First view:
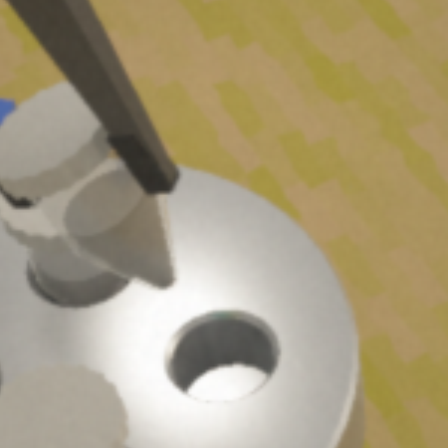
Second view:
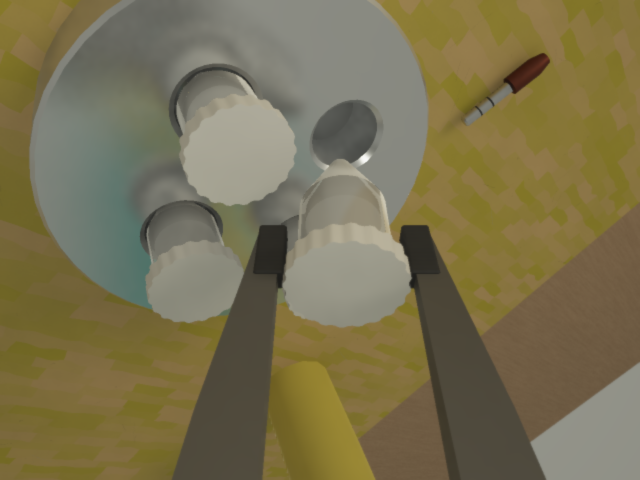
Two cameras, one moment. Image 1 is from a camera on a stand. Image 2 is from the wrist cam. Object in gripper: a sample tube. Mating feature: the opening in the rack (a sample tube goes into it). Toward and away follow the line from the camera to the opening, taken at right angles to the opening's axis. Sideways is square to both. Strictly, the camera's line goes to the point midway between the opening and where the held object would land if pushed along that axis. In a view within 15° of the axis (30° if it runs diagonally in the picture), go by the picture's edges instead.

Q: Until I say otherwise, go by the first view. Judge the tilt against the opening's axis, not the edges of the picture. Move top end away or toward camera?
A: toward
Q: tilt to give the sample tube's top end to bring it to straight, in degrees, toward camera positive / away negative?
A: +11°
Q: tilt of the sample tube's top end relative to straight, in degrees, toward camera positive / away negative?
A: -11°
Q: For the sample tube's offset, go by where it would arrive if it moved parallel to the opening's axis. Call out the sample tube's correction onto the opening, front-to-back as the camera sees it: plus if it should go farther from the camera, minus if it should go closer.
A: -10.3 mm
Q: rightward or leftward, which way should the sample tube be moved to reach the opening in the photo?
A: rightward
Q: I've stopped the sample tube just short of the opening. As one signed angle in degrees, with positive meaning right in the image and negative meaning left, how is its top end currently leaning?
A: -19°
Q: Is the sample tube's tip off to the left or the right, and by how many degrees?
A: The right, 19°
